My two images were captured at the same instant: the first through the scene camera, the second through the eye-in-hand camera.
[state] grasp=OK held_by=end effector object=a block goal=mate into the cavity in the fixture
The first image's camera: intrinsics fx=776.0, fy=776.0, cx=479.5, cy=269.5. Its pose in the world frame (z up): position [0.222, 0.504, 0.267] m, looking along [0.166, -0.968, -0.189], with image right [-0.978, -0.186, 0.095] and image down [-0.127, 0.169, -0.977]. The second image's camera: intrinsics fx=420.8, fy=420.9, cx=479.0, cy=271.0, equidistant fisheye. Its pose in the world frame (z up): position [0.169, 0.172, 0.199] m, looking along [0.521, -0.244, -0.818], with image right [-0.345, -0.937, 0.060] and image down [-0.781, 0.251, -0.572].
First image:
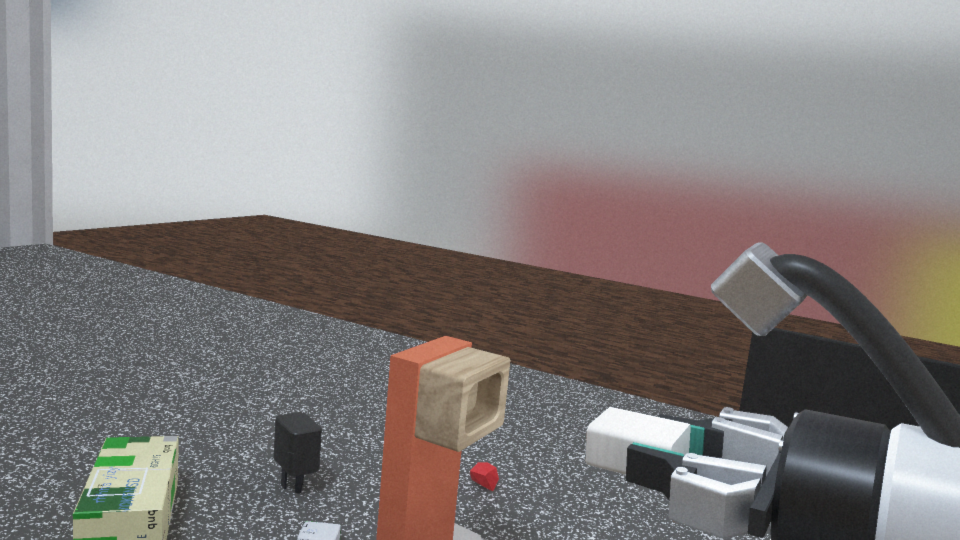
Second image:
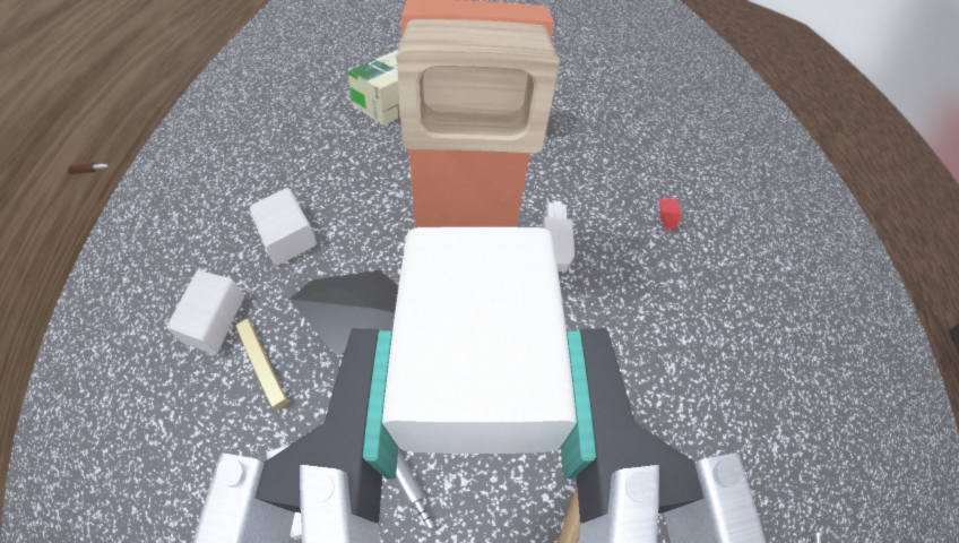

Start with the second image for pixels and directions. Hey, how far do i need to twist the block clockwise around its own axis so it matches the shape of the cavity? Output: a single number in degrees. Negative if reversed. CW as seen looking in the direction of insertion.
+3.4

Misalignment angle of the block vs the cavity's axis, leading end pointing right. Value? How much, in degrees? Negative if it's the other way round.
+1.1

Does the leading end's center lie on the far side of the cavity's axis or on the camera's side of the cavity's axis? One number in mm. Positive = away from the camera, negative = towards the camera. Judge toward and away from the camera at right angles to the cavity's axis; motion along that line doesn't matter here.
-0.8

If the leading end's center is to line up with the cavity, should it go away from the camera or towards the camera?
away

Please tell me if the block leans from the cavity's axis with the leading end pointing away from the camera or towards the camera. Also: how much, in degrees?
away, 3.9°
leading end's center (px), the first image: [598, 435]
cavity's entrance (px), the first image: [485, 403]
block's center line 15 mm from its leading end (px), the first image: [628, 442]
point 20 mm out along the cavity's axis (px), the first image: [519, 413]
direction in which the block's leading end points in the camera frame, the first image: [-0.86, -0.11, 0.50]
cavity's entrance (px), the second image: [475, 104]
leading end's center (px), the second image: [479, 259]
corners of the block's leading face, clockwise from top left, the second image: [404, 226], [554, 226], [542, 286], [416, 286]
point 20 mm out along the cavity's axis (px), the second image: [476, 141]
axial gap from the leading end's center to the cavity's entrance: 62.2 mm
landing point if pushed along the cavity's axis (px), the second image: [475, 102]
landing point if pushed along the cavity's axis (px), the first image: [485, 401]

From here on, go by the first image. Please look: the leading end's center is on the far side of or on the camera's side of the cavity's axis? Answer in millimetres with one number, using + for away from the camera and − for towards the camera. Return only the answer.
-0.4

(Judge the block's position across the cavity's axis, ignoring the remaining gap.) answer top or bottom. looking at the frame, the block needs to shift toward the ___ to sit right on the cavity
bottom

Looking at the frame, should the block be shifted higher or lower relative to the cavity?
Lower
